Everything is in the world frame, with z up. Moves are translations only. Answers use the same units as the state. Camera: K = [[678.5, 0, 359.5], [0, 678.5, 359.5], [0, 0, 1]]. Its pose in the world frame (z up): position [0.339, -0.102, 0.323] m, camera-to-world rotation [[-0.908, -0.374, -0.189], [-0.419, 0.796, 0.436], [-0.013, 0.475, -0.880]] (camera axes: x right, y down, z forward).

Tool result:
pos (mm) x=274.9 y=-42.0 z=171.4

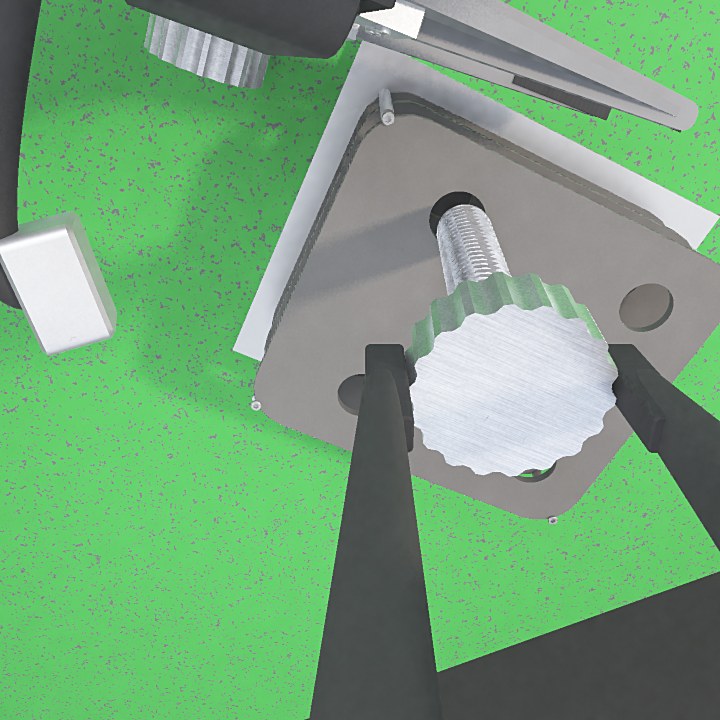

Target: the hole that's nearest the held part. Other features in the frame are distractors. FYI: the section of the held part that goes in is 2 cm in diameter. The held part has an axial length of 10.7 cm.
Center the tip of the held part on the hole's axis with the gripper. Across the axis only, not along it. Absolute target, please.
x=276.8 y=-42.7 z=171.4
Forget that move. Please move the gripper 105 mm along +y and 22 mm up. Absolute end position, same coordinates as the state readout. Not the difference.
x=274.9 y=63.0 z=193.4
